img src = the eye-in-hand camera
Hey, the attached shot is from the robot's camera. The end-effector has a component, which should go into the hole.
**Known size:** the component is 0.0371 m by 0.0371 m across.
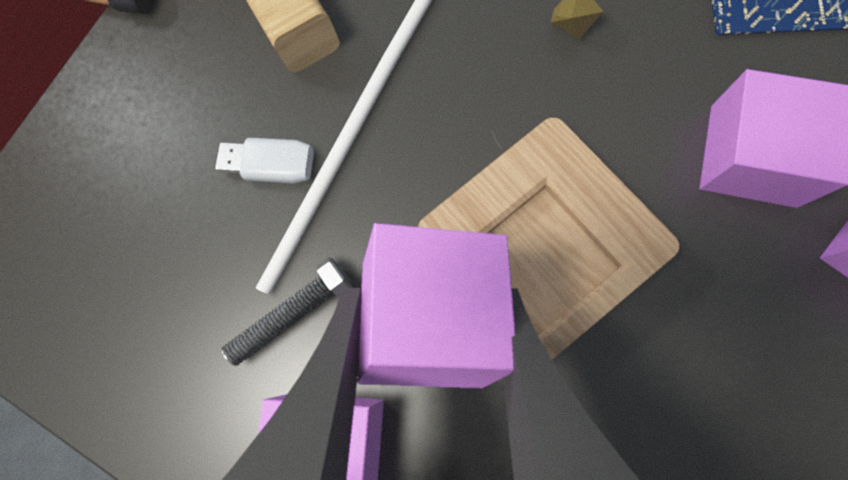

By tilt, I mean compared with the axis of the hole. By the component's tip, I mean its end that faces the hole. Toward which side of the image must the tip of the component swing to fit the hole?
Right

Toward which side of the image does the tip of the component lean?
Left

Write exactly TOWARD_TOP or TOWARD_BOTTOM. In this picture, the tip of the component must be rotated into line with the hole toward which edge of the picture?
TOWARD_TOP

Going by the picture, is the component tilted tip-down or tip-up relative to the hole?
tip-down

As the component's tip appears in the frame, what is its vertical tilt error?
Tip tilted down

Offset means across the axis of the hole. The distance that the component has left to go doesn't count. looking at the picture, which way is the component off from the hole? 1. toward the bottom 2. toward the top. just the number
1

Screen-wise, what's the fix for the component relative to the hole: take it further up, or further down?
Take it further up on the screen.

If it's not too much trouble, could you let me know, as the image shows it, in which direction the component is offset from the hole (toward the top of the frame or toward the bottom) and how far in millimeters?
Toward the bottom of the frame, 27 mm

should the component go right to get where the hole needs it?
yes

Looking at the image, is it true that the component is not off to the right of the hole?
Yes
